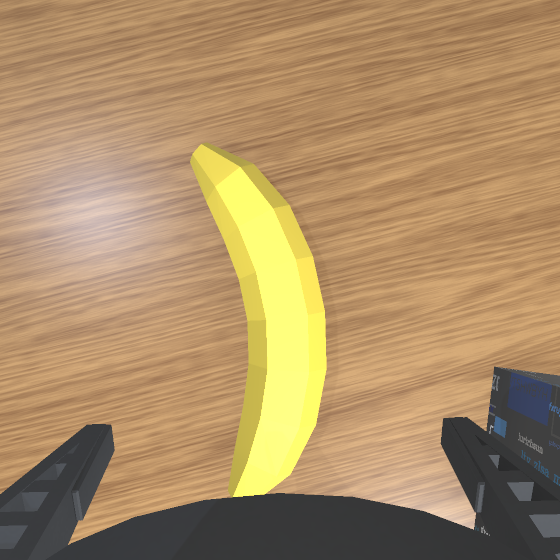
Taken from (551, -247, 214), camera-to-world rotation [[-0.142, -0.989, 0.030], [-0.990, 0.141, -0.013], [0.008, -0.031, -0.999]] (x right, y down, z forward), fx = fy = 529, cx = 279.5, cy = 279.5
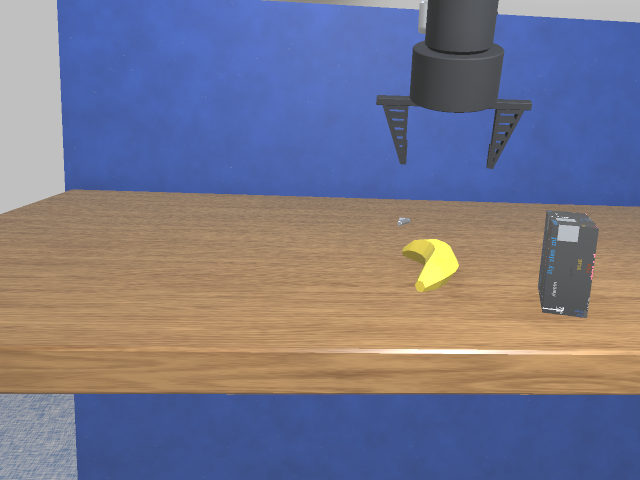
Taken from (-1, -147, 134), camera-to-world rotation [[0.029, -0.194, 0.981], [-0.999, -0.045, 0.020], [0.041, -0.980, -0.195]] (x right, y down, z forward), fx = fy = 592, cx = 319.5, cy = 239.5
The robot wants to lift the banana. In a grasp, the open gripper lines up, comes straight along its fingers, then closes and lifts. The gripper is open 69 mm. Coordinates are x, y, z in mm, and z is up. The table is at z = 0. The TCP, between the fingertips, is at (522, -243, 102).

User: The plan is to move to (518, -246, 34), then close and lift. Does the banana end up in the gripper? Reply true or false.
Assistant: false

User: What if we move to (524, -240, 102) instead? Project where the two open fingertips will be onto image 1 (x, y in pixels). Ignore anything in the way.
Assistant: (96, 429) and (424, 423)

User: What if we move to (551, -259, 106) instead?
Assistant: (163, 292) and (498, 287)

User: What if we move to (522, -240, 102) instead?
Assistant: (98, 439) and (426, 432)

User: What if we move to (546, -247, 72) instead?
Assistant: (149, 318) and (405, 313)

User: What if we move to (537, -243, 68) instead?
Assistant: (144, 348) and (394, 344)

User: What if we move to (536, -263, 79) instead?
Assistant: (211, 347) and (480, 342)
